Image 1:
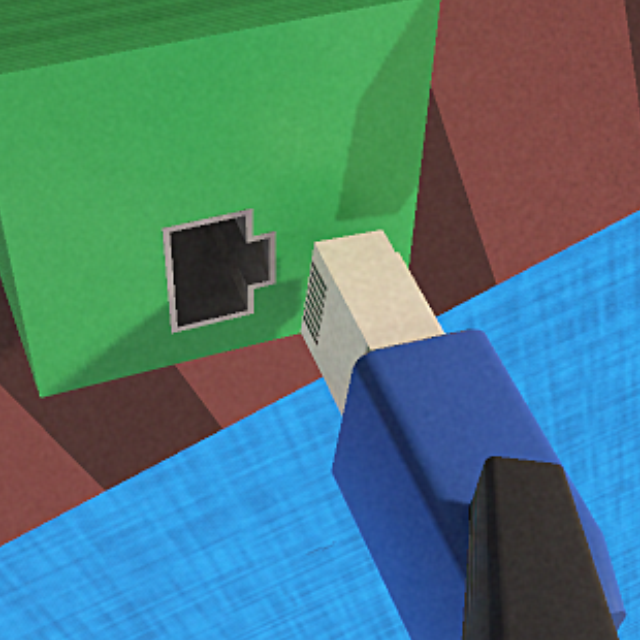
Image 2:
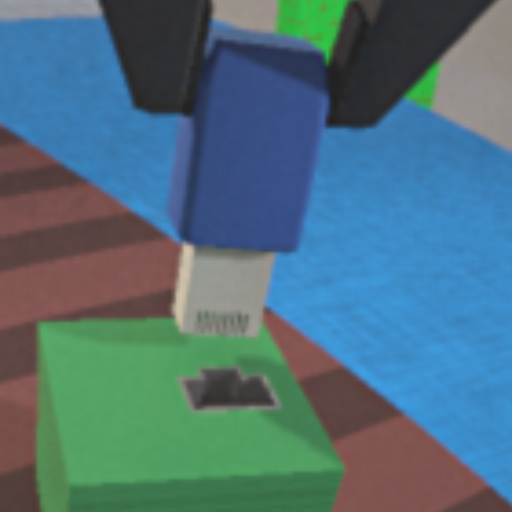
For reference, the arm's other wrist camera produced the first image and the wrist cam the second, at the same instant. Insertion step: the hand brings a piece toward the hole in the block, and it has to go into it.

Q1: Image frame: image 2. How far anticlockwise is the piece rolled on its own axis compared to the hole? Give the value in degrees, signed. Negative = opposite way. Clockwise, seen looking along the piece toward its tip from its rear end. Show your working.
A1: Across its tip, its midline runs from (176, 322) to (252, 327)
Matched to the hole, that would run from (177, 324) to (251, 325)
So it's rolled about 4° clockwise
So: -4
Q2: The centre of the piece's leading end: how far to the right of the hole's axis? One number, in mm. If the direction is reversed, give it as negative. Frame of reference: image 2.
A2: -3.7
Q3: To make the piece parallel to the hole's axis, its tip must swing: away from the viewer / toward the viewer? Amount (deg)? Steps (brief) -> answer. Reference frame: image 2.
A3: If it were straight, the piece would be seen about 60° from end-on
It's seen about 62° from end-on
Its rear end leans 62 - 60 = 2° away from the viewer, so its tip points toward the viewer
So: Away, 2°
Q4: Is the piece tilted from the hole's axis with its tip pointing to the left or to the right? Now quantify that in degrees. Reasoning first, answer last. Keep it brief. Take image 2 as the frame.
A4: Tip at (214, 324)
30 mm back along its center line: (248, 130)
If it were straight, that would be at (240, 130)
The difference has a component of 7.5 px to the right
At about 7.6 px/mm, that's 7.5 / 7.6 = 1.0 mm
Its rear end leans asin(1.0 / 30) = 2° that way, so its tip points to the left
So: Left, 2°
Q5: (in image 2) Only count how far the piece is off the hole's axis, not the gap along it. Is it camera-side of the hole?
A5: No.
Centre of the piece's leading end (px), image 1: (339, 280)
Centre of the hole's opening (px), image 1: (210, 272)
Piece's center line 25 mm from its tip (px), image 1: (450, 491)
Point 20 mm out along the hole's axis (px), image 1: (283, 433)
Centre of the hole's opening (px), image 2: (229, 392)
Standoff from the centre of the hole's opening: 4.4 mm
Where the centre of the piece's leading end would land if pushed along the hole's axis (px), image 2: (211, 349)
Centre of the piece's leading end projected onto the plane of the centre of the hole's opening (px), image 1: (322, 248)
